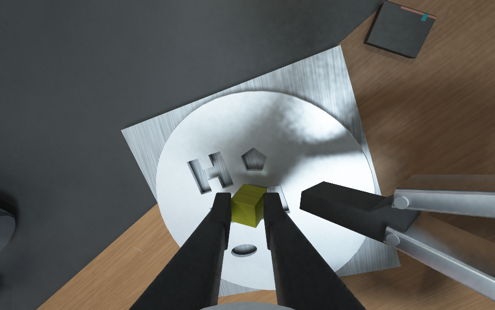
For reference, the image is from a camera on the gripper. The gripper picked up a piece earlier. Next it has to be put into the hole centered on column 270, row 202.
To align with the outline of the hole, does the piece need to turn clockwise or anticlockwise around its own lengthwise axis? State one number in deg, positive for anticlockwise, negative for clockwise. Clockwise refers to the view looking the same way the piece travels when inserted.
21
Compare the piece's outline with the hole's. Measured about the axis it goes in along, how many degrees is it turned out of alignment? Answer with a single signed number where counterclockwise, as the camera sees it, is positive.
-21 degrees
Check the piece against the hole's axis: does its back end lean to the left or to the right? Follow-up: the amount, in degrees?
13 degrees left
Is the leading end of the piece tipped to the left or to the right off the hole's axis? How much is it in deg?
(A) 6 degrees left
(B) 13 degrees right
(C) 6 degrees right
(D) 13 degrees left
B
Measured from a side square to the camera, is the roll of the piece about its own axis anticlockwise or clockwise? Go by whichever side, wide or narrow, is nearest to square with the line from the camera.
anticlockwise
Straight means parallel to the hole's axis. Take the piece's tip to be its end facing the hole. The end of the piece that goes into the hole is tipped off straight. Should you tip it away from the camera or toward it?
away
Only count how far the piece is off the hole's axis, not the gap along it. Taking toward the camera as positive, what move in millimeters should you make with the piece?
-7.1 mm
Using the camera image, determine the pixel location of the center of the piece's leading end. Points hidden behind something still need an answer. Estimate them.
(255, 196)
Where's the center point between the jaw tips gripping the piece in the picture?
(247, 204)
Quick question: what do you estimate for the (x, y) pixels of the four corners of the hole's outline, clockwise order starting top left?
(251, 193), (279, 185), (289, 212), (261, 219)
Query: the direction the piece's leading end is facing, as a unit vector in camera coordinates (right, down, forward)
[0.42, -0.43, 0.80]
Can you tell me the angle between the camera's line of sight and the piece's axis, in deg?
42
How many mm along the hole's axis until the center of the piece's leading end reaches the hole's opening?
9.1 mm
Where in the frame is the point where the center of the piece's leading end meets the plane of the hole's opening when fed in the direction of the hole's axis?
(257, 190)
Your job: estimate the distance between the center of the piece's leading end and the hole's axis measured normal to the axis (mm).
12.7
